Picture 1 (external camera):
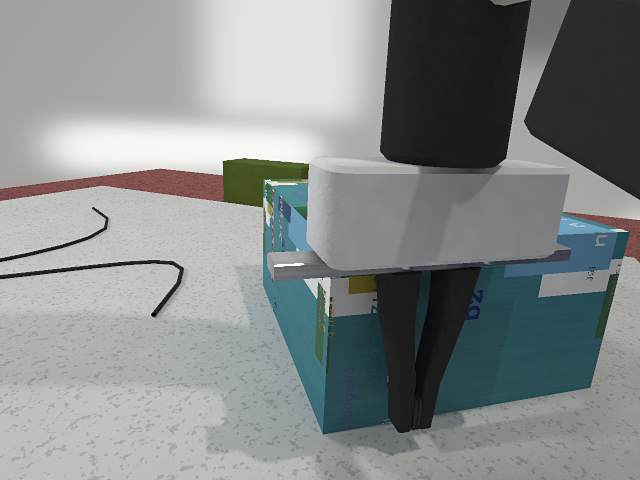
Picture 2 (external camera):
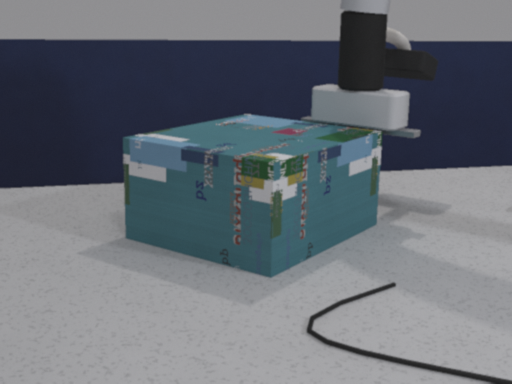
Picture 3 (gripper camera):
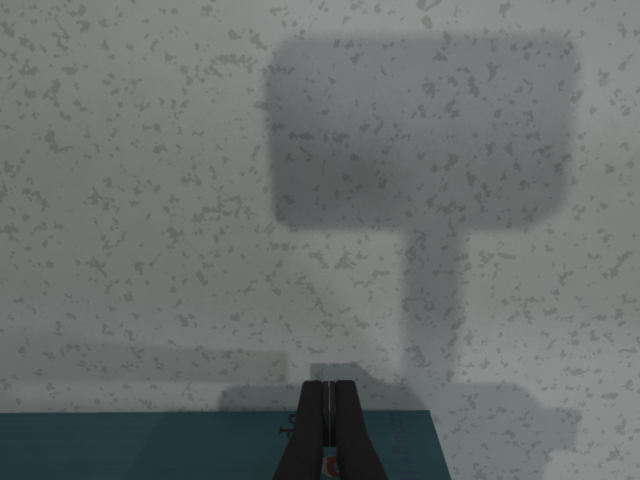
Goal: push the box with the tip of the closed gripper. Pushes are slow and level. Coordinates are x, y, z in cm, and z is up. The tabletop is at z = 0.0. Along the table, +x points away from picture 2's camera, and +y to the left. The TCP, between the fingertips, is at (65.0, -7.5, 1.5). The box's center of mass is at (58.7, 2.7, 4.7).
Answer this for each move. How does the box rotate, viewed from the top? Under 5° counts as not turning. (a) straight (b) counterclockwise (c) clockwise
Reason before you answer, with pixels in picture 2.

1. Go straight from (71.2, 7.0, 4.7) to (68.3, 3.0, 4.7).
Center of mass: (257, 183)
Path: (218, 155) to (254, 162)
Looking along the push, its line passes 7.7 cm left of the center of mass.
Pushing on the left turns it clockwise.
Answer: c
